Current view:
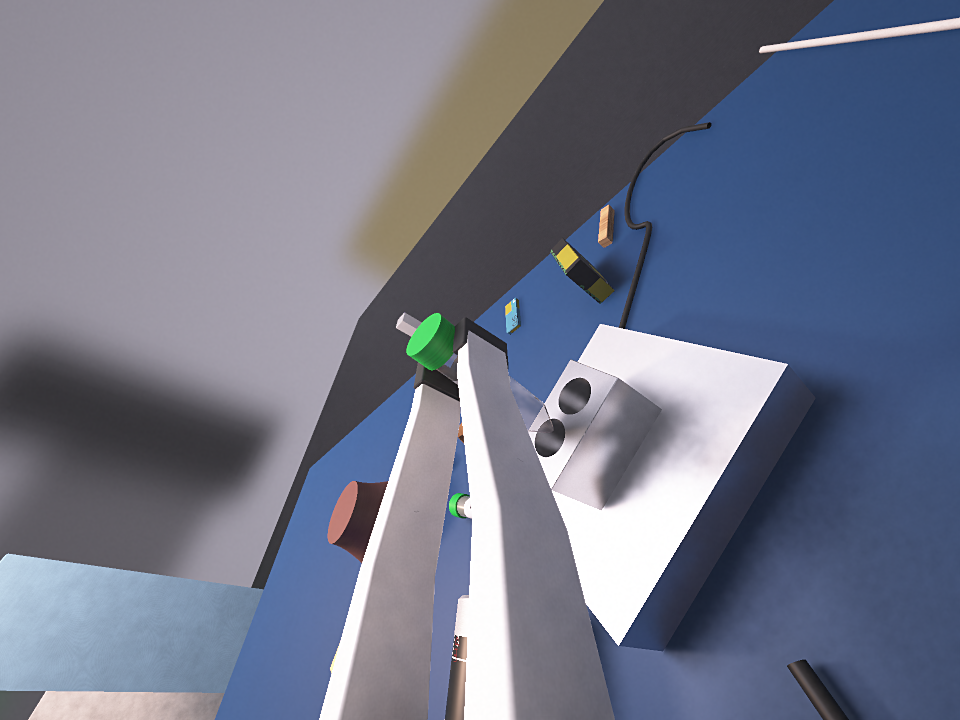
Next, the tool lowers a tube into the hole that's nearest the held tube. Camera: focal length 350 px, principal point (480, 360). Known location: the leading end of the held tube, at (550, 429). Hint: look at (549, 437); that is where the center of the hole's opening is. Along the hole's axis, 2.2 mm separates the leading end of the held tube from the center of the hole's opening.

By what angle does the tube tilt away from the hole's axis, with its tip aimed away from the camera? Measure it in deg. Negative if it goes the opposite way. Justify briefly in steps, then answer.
If it were straight, the tube would be seen about 48° from end-on
It's seen about 45° from end-on
Its rear end leans 48 - 45 = 3° toward the camera, so its tip points away from the camera
=> 3
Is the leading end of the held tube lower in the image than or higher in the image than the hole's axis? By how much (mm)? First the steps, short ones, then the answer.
Tip at (550, 429), hole at (549, 437)
Gap along the axis ≈ 2.2 mm
Pushed straight in, it lands at (552, 430)
Its miss has a component of 7.7 px up in the image
Scale that way ≈ 1.79 px/mm
Offset = 7.7 / 1.79 = 4.3 mm
=> higher, 4.3 mm
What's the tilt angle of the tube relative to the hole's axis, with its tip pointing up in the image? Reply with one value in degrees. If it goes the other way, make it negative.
-7
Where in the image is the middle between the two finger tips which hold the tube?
(461, 353)
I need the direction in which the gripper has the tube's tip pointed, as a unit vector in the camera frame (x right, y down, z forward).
[0.69, 0.54, 0.49]
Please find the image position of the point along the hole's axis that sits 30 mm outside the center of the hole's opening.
(510, 417)
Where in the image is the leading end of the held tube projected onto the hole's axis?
(546, 436)
